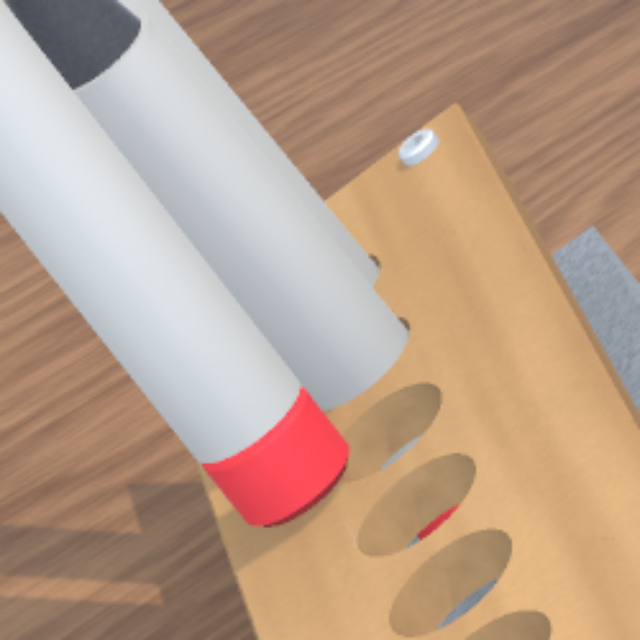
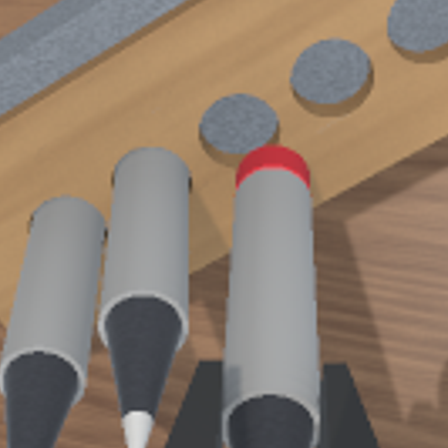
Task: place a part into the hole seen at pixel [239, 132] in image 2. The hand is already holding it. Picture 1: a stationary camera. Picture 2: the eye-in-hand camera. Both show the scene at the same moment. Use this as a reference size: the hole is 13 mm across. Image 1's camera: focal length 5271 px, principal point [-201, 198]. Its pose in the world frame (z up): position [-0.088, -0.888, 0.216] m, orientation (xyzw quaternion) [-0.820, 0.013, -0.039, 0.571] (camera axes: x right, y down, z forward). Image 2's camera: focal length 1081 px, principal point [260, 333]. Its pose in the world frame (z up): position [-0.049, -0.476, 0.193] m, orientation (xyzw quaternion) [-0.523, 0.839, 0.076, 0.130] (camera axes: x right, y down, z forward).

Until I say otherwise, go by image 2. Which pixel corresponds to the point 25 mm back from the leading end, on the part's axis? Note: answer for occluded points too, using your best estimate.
[272, 257]
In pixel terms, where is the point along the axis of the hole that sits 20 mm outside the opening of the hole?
[245, 192]
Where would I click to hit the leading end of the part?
[273, 175]
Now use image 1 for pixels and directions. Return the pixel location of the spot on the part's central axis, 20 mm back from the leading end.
[176, 329]
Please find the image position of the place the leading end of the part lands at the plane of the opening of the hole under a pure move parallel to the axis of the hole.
[306, 494]
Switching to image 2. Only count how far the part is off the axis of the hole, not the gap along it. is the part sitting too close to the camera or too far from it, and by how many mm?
too far from the camera, 8.1 mm
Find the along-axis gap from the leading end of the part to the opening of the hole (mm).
0.5
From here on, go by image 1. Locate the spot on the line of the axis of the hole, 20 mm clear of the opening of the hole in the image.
[256, 277]
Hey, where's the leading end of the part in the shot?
[303, 490]
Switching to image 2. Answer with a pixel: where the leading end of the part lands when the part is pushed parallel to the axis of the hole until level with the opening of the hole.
[272, 173]
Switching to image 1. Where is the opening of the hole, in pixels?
[384, 432]
